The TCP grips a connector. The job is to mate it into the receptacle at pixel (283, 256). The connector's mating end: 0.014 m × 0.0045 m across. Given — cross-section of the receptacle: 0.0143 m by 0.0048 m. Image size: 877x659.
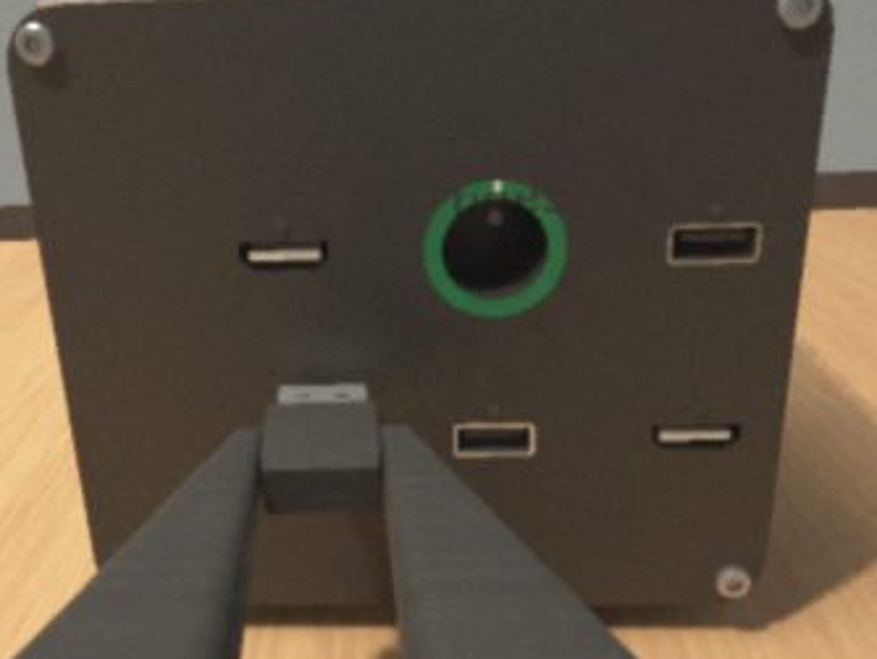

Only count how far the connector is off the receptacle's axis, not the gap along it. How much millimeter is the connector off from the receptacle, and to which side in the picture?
13.1 mm to the right
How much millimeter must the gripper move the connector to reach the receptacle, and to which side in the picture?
13.1 mm to the left
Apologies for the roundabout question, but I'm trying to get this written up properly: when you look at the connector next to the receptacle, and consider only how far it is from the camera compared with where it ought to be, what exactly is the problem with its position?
It's too far from the camera
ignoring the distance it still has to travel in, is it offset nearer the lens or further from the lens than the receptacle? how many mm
further from the lens, 20.2 mm
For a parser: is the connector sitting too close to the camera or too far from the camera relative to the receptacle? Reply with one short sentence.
It is too far from the camera.
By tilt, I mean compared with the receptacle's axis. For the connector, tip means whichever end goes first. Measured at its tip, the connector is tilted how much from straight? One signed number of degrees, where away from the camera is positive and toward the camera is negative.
+2°
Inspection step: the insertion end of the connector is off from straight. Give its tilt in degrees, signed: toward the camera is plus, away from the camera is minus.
-2°
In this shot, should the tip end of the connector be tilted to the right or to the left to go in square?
It should be tilted to the right.
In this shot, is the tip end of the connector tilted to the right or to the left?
It's tilted to the left.
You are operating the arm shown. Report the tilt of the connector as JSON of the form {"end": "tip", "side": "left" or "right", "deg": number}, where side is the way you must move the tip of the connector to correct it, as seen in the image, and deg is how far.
{"end": "tip", "side": "right", "deg": 5}
